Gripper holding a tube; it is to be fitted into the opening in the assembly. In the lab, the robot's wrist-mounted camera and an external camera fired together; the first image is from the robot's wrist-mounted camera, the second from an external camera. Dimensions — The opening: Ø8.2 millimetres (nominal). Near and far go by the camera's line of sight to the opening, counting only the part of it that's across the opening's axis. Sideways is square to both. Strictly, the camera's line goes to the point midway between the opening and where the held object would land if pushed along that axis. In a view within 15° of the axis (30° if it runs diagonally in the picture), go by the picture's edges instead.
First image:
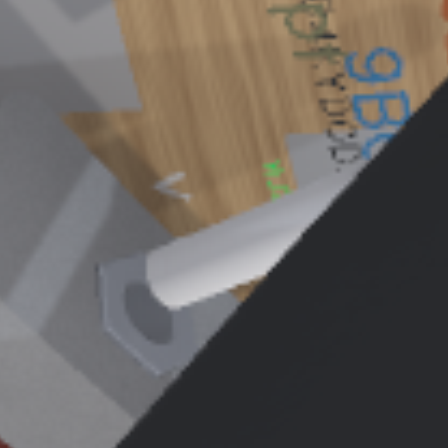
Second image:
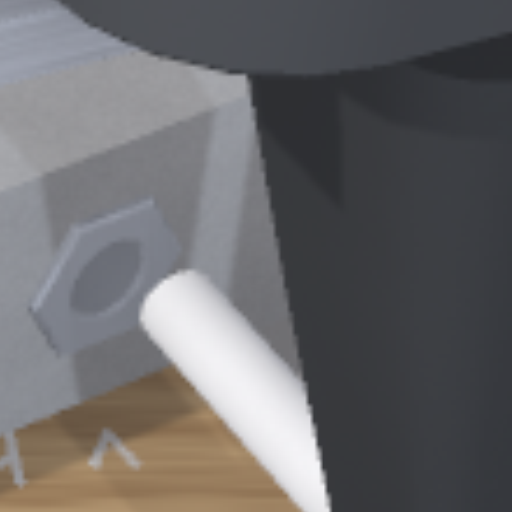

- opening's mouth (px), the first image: (151, 310)
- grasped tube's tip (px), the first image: (166, 278)
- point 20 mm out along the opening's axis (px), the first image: (263, 244)
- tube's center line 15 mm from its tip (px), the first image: (264, 239)
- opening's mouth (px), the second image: (109, 280)
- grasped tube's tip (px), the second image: (176, 303)
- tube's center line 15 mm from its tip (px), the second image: (264, 403)
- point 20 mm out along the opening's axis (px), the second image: (250, 403)
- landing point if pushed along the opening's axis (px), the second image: (133, 267)
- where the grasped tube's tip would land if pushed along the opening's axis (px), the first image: (134, 298)

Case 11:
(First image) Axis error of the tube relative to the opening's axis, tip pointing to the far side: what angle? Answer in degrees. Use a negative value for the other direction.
-3

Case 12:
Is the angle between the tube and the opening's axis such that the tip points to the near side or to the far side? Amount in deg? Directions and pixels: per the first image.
3 degrees to the near side

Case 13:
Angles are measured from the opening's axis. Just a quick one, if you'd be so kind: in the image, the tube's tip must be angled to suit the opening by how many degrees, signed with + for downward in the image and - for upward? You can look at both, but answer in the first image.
+8°

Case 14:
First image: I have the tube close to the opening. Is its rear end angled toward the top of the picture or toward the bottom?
Bottom

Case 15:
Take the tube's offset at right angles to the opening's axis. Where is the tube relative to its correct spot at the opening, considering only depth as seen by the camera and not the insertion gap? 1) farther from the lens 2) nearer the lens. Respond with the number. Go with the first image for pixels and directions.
2

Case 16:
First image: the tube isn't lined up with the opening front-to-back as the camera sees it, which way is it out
forward, toward the camera
